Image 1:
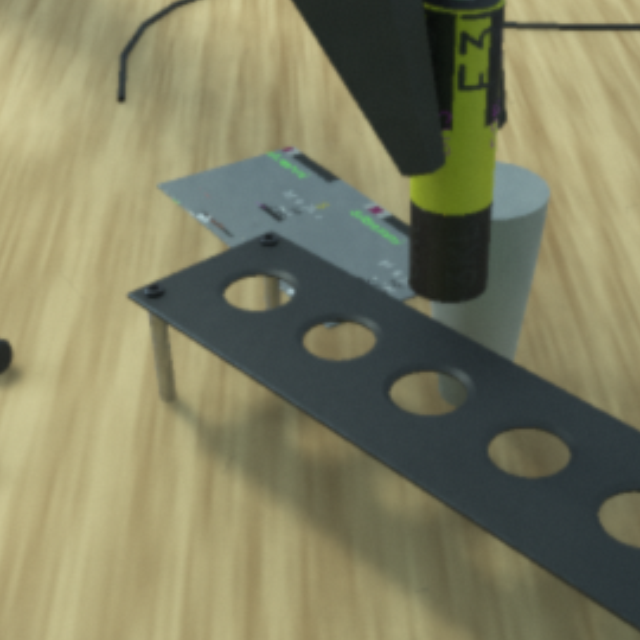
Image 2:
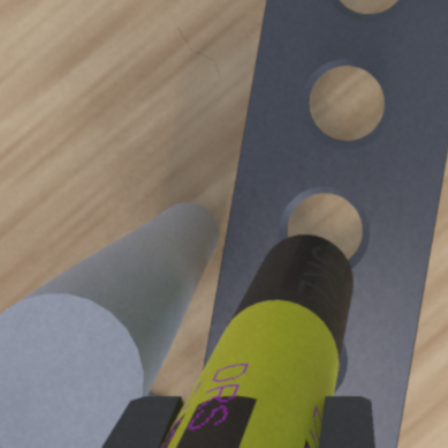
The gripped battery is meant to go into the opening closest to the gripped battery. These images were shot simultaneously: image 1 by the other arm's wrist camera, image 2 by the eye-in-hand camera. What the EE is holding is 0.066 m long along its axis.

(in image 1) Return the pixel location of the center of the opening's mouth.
[428, 389]
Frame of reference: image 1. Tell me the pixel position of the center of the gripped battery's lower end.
[447, 284]
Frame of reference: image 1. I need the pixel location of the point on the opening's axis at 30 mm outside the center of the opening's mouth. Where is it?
[431, 285]
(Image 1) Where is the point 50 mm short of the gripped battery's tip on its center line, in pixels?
[456, 71]
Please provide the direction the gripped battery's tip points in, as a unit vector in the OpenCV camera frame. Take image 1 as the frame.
[-0.02, 0.80, 0.60]
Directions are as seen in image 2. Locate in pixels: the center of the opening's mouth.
[324, 232]
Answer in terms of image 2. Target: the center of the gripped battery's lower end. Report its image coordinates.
[306, 280]
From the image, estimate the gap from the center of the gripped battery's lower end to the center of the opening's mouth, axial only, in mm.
32.2 mm
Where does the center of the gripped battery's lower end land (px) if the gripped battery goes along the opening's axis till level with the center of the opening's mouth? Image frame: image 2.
[327, 213]
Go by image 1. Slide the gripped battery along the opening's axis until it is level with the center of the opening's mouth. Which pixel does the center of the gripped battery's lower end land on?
[443, 397]
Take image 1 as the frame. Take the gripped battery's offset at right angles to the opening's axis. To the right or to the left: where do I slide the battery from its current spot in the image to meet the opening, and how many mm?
To the left, 3.6 mm
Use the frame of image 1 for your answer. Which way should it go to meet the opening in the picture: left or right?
Left
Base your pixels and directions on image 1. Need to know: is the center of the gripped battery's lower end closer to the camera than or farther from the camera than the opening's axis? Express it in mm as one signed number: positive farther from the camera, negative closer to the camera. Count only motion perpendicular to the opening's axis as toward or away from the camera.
-3.2
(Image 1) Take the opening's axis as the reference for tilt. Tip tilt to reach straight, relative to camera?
2° away from the camera.
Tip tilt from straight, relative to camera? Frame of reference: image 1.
2° toward the camera.
